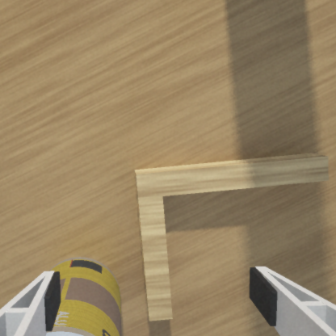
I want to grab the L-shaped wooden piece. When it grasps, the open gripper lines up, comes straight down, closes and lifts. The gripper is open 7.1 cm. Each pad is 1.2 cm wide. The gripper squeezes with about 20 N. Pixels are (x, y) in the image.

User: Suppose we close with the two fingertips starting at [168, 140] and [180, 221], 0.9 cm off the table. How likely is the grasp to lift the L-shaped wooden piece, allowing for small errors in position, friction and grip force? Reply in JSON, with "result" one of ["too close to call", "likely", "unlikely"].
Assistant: {"result": "likely"}
